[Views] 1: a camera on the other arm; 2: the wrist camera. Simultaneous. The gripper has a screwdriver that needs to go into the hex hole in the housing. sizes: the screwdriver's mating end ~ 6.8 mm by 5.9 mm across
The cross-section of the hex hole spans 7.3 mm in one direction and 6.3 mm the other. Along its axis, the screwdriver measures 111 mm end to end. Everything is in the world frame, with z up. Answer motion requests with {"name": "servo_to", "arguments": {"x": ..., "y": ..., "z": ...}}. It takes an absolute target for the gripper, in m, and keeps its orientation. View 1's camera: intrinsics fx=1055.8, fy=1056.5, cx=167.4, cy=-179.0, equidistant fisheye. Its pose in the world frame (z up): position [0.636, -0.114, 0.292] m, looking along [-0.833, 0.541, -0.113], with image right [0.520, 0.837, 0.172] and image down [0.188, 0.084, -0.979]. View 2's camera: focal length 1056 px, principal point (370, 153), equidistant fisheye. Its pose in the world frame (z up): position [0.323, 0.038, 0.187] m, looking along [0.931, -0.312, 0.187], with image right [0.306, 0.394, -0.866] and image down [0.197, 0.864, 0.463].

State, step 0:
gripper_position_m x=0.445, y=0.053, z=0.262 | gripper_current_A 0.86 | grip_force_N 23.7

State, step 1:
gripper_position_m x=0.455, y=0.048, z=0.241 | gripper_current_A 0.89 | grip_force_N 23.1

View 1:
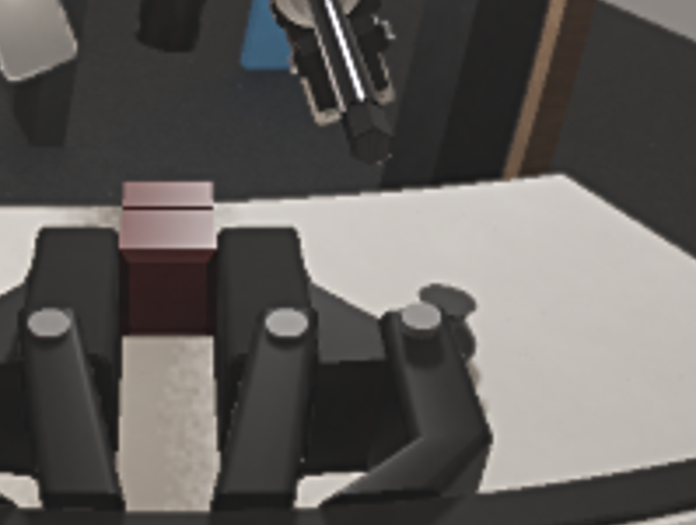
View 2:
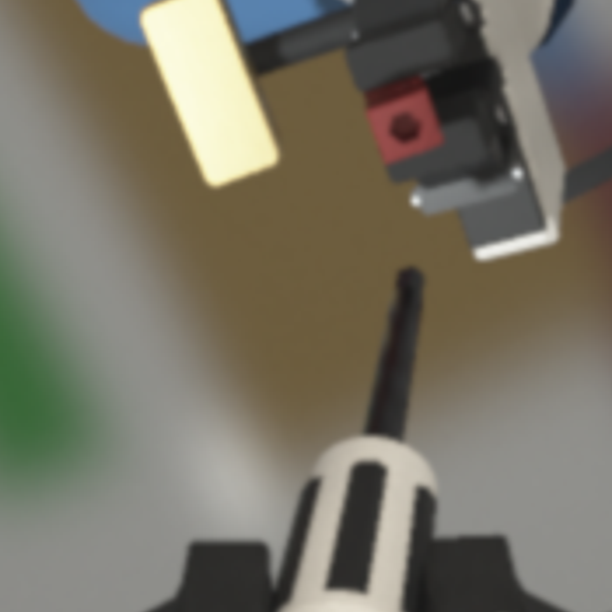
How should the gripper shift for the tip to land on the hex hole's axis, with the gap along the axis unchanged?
{"name": "servo_to", "arguments": {"x": 0.441, "y": 0.024, "z": 0.226}}

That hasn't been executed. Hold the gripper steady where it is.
{"name": "servo_to", "arguments": {"x": 0.455, "y": 0.048, "z": 0.241}}

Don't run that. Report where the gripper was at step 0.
x=0.445, y=0.053, z=0.262
